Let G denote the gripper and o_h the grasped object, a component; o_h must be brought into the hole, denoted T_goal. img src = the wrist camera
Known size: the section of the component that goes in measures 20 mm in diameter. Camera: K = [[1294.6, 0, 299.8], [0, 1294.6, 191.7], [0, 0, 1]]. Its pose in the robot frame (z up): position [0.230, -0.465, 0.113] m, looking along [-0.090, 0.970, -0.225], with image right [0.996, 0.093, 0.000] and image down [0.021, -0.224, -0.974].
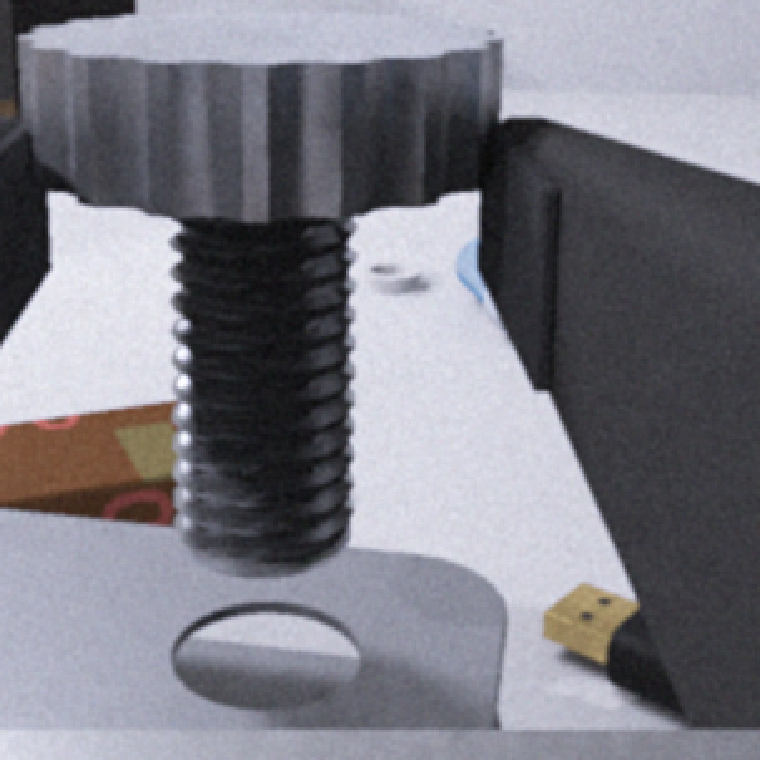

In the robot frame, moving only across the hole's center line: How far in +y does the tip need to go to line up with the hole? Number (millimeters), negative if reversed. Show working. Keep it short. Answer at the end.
Move right ≈ 0.0 mm, along [0.99, 0.12, 0.00]
Move away from the camera ≈ 0.6 mm, along [-0.12, 0.99, 0.00]
y: 0.0 × 0.12 + 0.6 × 0.99 = 0.6 mm
=> 0.6
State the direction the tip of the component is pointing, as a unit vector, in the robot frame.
[0.00, 0.00, -1.00]
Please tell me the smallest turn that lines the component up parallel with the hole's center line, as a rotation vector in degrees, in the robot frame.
[0, 0, 0]
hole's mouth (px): [265, 652]
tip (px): [264, 536]
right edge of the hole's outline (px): [360, 650]
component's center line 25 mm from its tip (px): [263, 320]
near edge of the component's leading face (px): [264, 578]
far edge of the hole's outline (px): [265, 601]
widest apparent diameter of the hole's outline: 190 px
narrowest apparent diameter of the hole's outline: 108 px
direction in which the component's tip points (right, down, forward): [0.00, 0.97, 0.23]
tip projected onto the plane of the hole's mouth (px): [265, 655]
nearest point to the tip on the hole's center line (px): [264, 533]
